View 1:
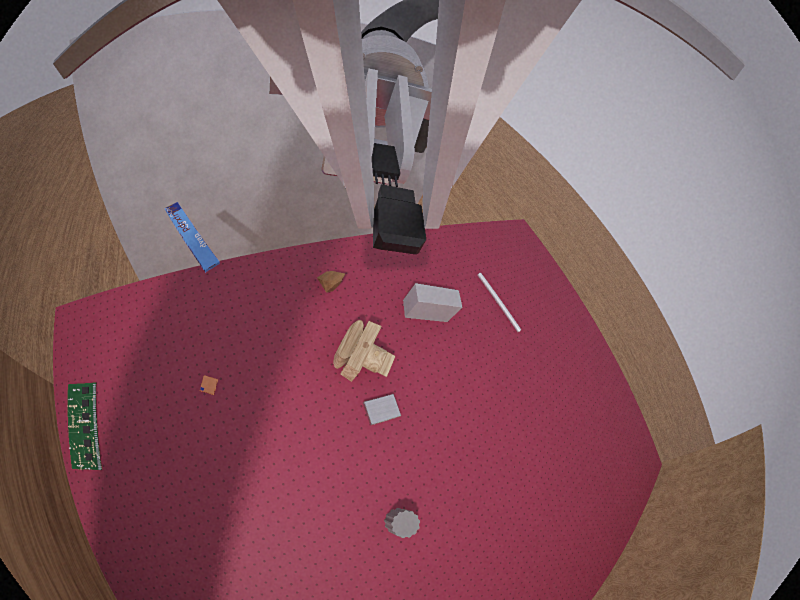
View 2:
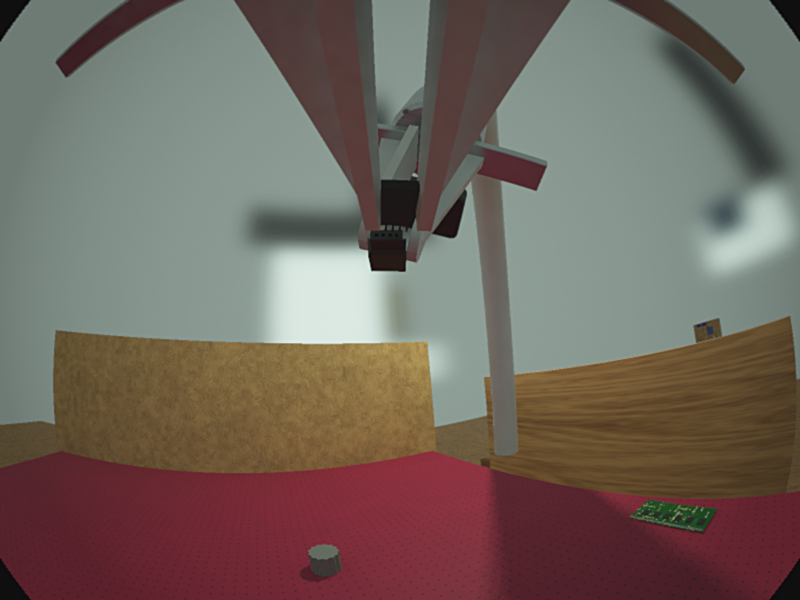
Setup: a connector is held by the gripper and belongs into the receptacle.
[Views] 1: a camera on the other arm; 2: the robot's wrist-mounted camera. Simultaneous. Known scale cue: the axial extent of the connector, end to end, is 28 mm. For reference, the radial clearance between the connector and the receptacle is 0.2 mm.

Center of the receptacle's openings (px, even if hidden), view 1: (395, 191)
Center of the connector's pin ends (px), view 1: (387, 184)
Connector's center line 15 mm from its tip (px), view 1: (383, 163)
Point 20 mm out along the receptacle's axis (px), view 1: (393, 160)
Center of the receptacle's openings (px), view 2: (386, 234)
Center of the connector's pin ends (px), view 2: (396, 230)
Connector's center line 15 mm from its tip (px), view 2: (398, 208)
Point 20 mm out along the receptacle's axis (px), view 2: (384, 202)
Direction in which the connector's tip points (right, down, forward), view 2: [-0.06, 0.26, 0.96]
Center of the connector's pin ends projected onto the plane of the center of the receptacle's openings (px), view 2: (396, 232)
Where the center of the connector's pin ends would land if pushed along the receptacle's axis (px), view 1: (387, 187)

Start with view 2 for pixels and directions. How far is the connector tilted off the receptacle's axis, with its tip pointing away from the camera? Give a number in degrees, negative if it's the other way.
+3

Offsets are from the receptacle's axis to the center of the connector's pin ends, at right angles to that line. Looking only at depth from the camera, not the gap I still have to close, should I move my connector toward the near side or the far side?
Toward the near side.

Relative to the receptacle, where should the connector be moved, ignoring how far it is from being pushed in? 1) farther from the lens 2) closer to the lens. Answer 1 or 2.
2

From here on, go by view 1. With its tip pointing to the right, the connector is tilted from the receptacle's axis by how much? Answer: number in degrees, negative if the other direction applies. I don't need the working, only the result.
+4

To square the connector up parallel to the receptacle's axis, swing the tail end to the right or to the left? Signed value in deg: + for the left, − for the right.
-4
